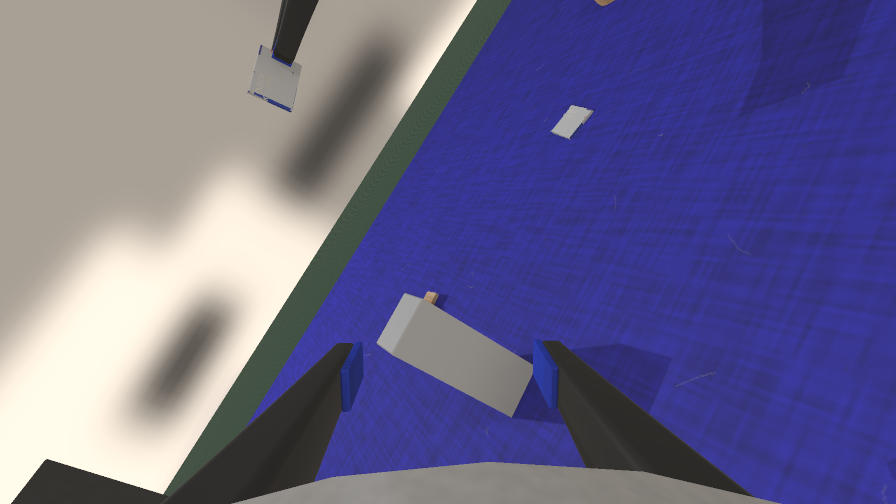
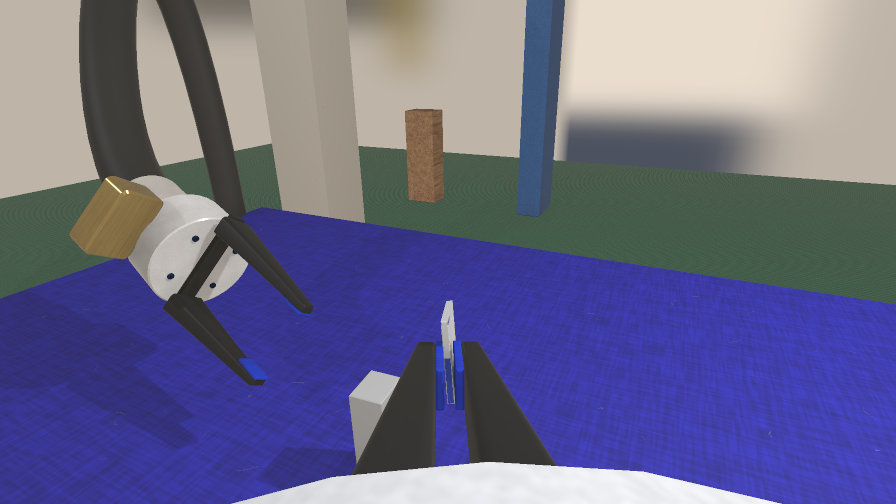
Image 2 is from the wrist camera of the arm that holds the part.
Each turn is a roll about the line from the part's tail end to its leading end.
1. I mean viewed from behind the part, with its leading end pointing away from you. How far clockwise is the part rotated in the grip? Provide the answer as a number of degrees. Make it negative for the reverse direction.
-4
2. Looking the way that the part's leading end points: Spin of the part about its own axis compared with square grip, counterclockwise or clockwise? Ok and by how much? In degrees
Counterclockwise, 4°
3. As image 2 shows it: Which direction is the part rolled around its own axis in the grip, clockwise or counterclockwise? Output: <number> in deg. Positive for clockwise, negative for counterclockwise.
-4
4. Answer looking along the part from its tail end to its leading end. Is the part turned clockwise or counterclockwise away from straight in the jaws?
Counterclockwise
